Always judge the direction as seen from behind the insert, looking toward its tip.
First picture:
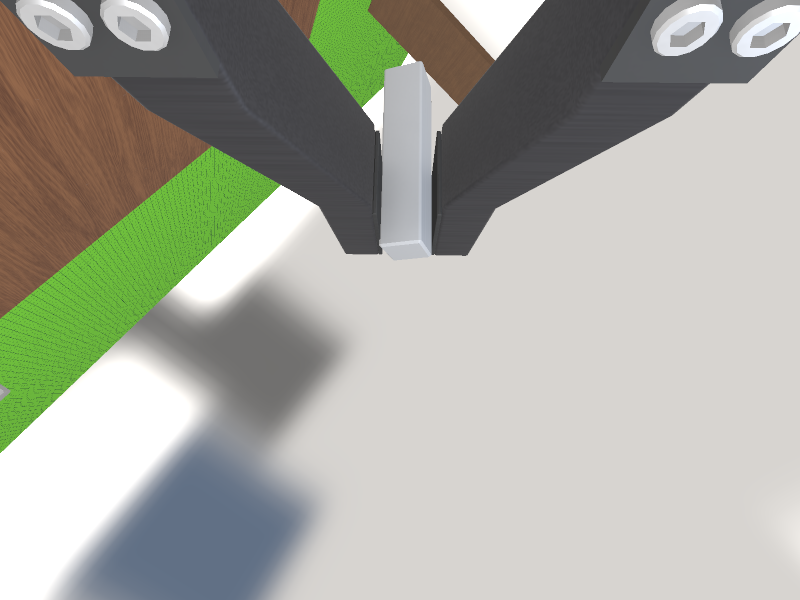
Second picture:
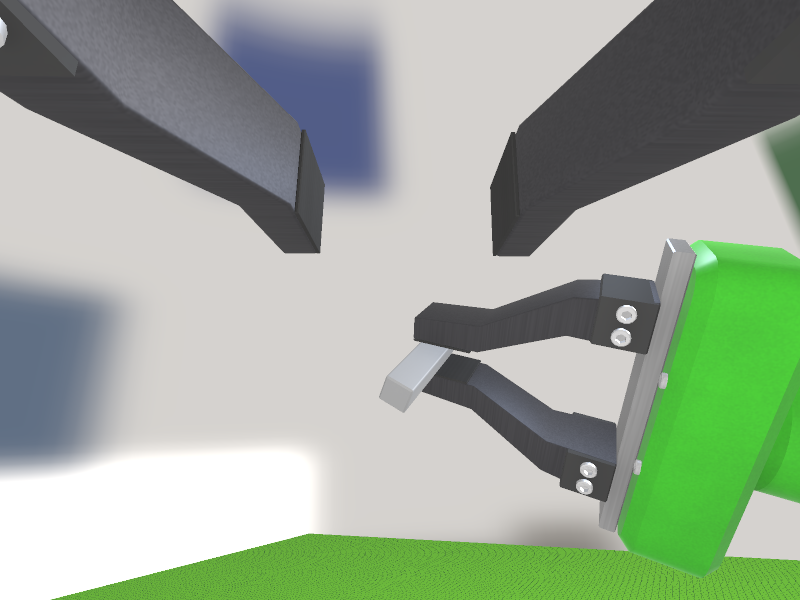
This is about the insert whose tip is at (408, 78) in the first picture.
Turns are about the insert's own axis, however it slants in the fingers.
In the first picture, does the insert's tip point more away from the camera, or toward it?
away
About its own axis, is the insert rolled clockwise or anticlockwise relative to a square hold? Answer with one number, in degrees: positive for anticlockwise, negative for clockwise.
18
